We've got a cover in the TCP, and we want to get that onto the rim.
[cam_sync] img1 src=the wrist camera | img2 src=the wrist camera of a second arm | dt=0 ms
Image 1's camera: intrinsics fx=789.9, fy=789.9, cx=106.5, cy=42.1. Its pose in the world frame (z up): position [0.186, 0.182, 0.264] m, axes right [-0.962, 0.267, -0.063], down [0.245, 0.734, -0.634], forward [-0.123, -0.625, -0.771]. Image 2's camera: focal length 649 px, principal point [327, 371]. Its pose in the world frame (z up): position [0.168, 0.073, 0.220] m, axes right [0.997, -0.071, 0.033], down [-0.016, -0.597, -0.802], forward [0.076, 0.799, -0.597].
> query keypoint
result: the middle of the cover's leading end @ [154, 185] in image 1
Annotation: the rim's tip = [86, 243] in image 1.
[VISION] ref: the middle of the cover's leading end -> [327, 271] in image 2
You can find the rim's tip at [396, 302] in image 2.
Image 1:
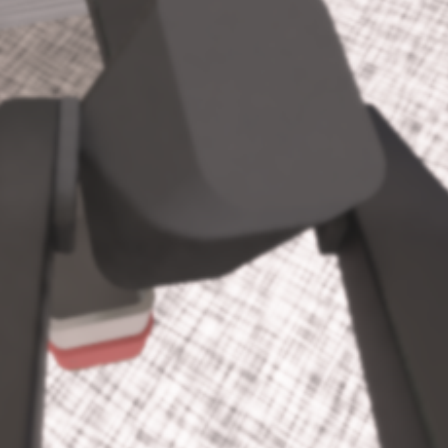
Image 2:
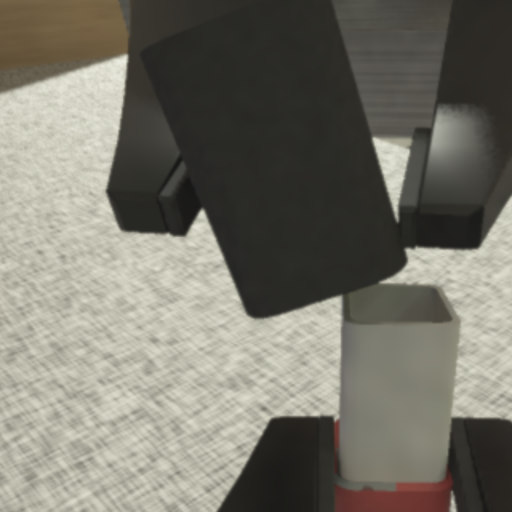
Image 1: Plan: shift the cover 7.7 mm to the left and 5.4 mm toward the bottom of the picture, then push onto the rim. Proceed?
No. Tilt the cover's rear end 19 deg to the left and 5 deg toward the bottom of the picture, pivoting on its leading end. Then make that move, and guide it straight on.

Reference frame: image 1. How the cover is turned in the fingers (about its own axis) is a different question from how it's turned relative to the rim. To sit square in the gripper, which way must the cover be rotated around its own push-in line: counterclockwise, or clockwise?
It must be rotated clockwise, by 12 degrees.

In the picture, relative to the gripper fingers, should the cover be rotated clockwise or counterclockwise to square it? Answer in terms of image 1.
It should be rotated clockwise.

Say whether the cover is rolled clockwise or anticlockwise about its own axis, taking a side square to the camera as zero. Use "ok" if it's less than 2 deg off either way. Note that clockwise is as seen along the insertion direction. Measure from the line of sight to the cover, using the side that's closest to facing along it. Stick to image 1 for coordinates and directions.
Clockwise

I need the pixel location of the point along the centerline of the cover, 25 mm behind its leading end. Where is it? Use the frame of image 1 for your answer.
[262, 86]

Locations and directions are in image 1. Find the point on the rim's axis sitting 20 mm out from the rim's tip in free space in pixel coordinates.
[81, 197]

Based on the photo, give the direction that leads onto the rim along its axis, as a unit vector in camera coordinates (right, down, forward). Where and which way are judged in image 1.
[0.00, 0.44, 0.90]

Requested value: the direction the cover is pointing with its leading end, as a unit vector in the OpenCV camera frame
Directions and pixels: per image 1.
[-0.33, 0.49, 0.81]

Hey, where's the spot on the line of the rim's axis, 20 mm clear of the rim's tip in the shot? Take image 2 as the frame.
[406, 128]

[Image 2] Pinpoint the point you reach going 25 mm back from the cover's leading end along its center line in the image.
[246, 39]

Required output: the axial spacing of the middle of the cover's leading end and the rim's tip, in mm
4.7 mm

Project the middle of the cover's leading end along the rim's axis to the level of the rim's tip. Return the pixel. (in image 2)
[326, 310]

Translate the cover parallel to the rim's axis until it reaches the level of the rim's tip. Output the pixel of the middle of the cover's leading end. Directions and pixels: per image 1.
[151, 197]

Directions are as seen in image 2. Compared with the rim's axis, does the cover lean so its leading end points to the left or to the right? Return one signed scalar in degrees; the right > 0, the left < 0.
20

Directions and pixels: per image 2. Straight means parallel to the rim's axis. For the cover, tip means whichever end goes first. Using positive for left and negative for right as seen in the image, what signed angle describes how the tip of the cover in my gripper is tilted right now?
-20°
